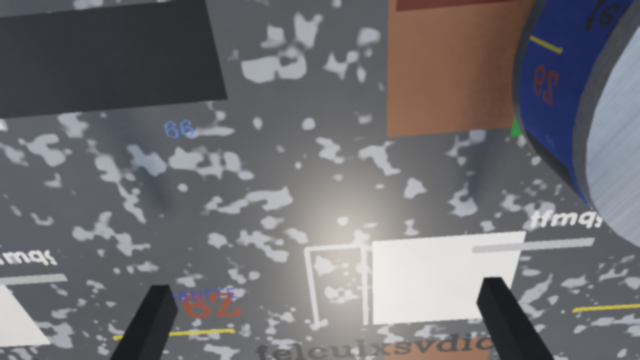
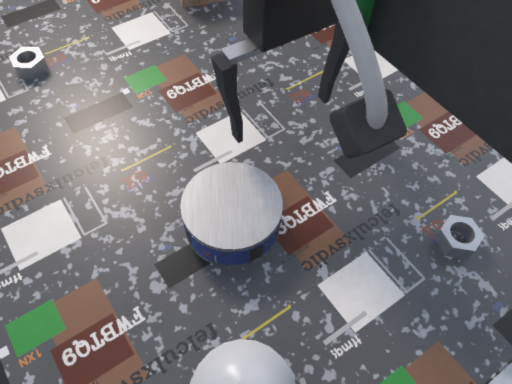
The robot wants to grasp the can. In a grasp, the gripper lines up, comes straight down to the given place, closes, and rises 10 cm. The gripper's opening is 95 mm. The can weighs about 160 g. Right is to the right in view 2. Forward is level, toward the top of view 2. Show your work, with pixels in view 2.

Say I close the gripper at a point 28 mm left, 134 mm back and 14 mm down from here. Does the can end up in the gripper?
Open fingertips: (203, 274) and (299, 222)
Their height above the table: 9 mm
Way in: clear.
The fingers overlap it by 26 mm from their tips.
They only catch its edge, so the first finger pushes it aside.
Answer: No.
